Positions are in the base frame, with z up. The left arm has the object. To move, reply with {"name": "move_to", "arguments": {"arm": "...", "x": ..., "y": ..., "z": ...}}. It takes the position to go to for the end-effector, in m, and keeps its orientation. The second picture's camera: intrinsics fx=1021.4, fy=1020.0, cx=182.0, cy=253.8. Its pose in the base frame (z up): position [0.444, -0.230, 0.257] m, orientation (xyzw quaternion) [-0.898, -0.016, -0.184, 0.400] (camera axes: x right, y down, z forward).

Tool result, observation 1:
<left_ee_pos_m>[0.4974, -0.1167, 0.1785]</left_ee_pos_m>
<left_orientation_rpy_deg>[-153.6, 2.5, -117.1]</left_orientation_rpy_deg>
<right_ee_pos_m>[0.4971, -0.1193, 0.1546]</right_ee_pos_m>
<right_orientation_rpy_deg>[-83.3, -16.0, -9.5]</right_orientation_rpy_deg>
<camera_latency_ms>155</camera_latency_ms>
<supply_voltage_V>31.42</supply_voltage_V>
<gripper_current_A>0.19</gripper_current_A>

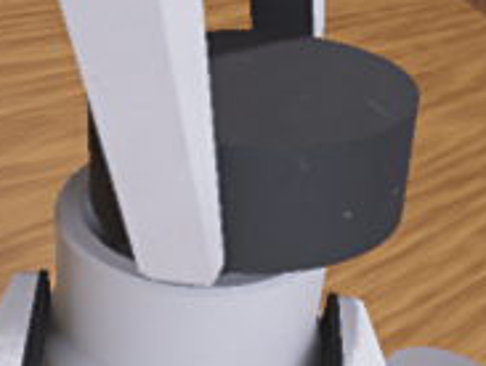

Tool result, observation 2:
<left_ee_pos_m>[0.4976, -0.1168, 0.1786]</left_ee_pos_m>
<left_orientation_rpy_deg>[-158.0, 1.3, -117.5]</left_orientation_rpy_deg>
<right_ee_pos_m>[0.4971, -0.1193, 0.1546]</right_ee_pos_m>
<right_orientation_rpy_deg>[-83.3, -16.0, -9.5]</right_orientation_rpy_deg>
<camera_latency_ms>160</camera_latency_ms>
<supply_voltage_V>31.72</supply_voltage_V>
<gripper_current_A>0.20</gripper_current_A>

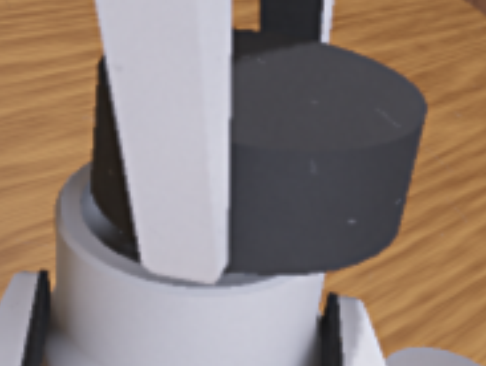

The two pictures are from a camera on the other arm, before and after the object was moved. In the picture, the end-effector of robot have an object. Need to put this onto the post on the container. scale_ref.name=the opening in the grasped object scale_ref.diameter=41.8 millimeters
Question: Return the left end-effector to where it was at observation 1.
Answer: {"name": "move_to", "arguments": {"arm": "left", "x": 0.4974, "y": -0.1167, "z": 0.1785}}
